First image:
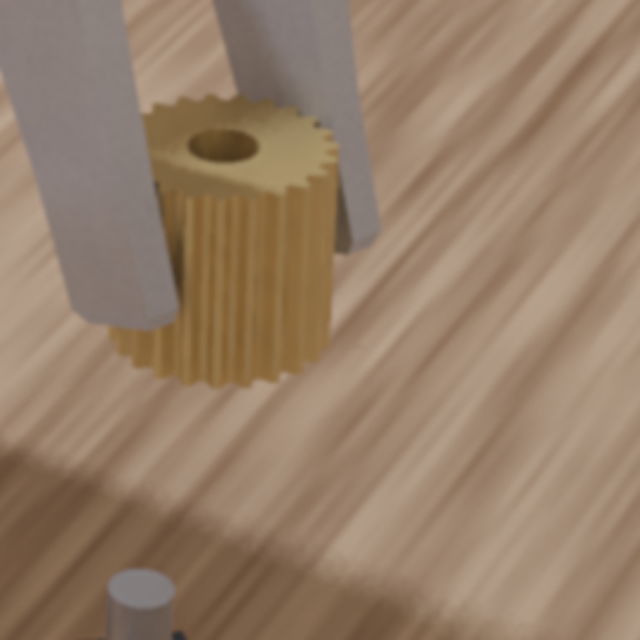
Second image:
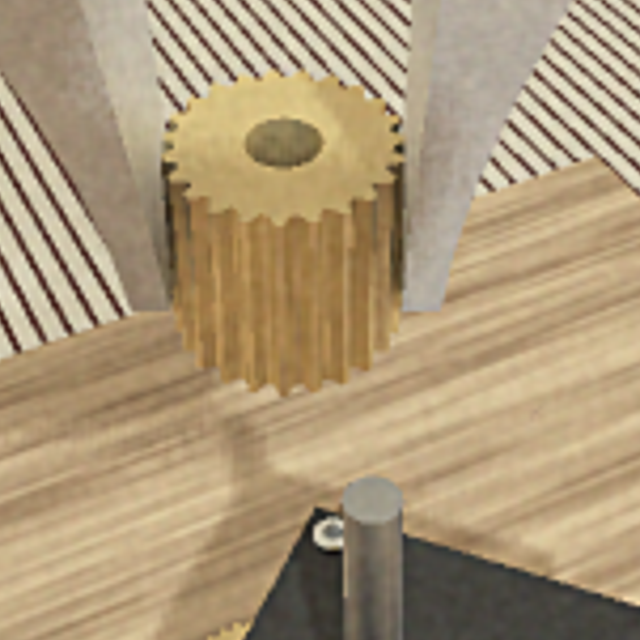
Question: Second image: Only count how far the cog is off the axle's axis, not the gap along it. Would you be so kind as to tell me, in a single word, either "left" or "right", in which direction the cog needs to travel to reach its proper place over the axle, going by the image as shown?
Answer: right

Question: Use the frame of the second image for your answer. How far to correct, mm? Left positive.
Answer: -8.8 mm

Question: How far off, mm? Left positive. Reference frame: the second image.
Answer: 8.8 mm

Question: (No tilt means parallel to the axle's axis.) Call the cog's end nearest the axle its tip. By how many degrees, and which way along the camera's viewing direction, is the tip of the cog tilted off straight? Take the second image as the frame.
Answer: 2.3° away from the camera
